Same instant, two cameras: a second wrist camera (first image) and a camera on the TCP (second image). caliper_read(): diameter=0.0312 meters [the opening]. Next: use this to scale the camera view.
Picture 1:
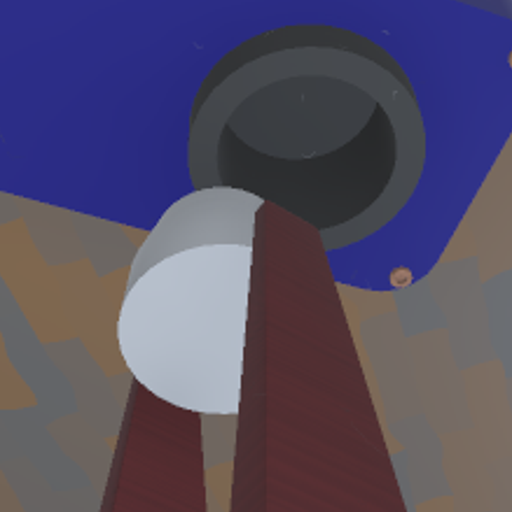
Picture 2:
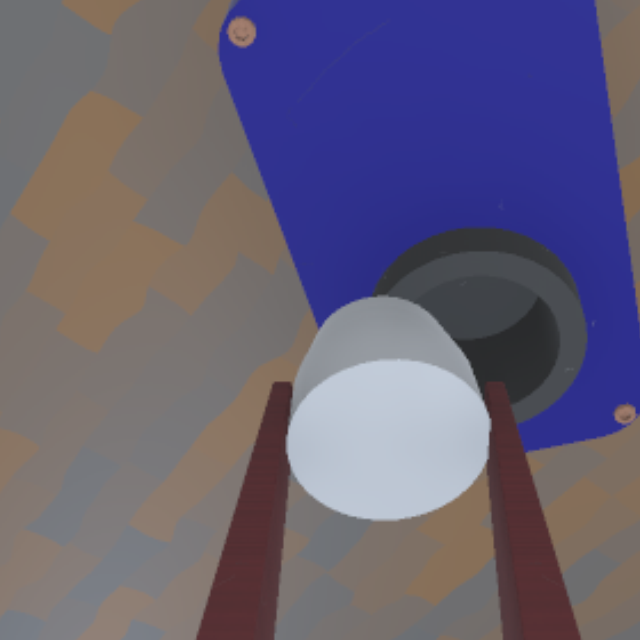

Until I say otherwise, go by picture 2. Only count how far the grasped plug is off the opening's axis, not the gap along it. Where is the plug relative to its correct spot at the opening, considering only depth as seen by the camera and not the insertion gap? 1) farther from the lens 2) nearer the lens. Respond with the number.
2
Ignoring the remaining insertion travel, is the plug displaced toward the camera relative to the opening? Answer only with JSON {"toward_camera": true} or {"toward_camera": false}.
{"toward_camera": true}
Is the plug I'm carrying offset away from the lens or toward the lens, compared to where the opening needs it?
It's offset toward the lens.
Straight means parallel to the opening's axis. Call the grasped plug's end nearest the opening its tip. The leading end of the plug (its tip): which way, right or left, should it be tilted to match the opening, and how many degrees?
Right, 4.1°
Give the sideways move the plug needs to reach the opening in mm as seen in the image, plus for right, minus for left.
+17.7 mm
